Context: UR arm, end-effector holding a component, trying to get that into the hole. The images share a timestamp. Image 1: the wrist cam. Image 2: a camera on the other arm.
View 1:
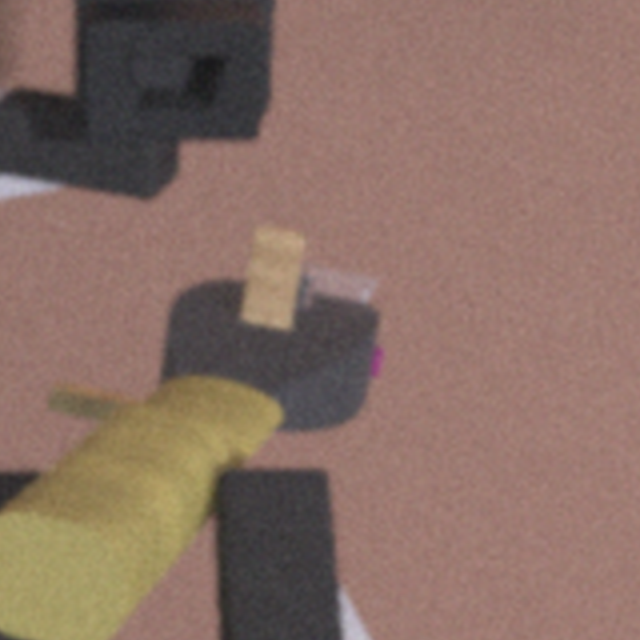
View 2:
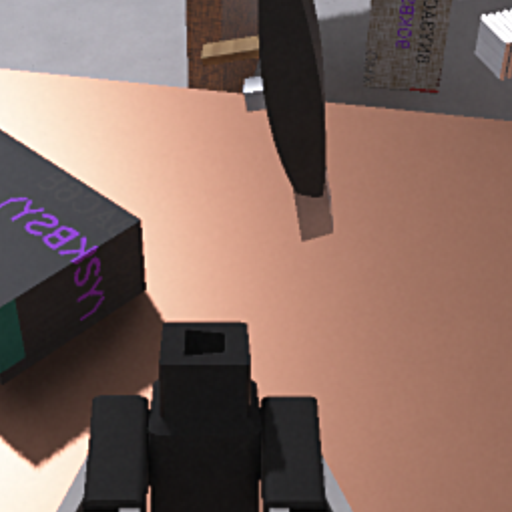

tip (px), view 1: [328, 291]
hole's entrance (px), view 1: [175, 83]
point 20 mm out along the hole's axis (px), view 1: [180, 163]
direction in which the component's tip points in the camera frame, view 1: [0.31, -0.29, 0.91]
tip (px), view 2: [317, 223]
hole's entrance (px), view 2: [205, 342]
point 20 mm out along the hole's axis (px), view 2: [205, 189]
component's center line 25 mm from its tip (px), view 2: [291, 51]
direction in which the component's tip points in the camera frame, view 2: [0.19, 0.74, 0.65]
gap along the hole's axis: 12.2 mm
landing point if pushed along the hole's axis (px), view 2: [313, 308]
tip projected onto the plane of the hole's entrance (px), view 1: [317, 238]
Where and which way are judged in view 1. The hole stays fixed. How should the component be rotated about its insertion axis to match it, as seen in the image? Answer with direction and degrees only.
counterclockwise 5 degrees
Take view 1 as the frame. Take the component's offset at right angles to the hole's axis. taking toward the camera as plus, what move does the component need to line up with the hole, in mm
+17.4 mm
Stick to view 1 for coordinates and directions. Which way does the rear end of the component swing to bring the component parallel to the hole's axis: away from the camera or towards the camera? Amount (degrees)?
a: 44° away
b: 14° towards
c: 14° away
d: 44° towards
c
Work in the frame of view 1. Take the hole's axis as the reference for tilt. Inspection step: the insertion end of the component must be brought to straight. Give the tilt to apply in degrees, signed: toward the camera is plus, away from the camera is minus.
14°
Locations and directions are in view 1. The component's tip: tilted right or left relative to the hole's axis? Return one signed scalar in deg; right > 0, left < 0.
15
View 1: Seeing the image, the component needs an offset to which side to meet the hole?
The left
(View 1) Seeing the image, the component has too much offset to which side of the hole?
The right
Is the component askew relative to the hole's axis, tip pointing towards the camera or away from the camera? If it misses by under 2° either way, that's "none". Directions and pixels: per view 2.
away
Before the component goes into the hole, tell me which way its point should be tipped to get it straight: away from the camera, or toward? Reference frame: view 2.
Toward
